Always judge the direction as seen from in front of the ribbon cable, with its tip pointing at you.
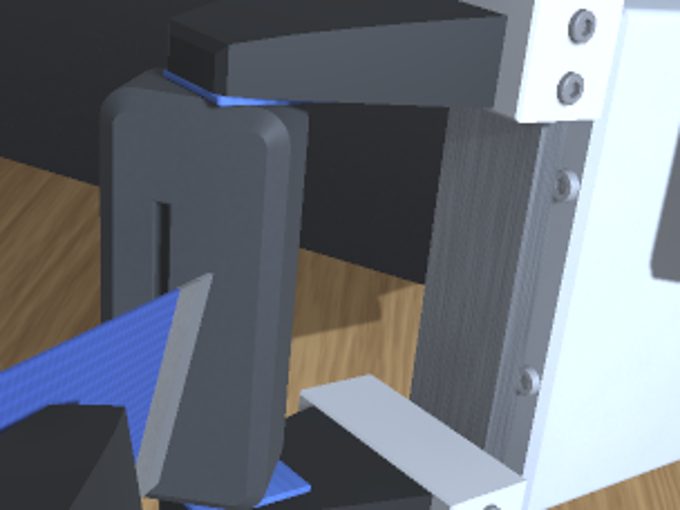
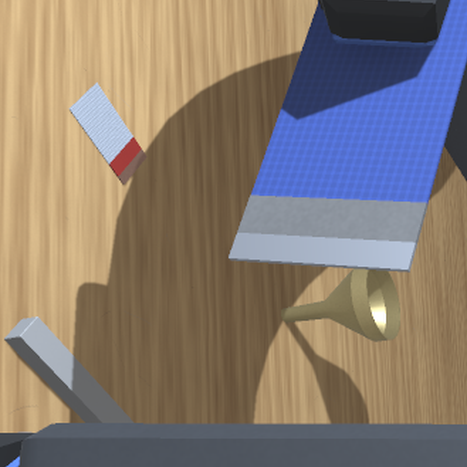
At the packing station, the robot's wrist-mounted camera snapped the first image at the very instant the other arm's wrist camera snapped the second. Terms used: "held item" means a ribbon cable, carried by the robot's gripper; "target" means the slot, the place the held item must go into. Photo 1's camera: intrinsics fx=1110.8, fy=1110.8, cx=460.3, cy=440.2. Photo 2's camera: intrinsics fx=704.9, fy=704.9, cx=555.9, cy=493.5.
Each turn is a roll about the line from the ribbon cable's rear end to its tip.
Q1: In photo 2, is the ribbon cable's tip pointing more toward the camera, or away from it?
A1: toward

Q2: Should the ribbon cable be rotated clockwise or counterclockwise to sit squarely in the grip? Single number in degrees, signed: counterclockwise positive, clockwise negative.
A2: -18.0
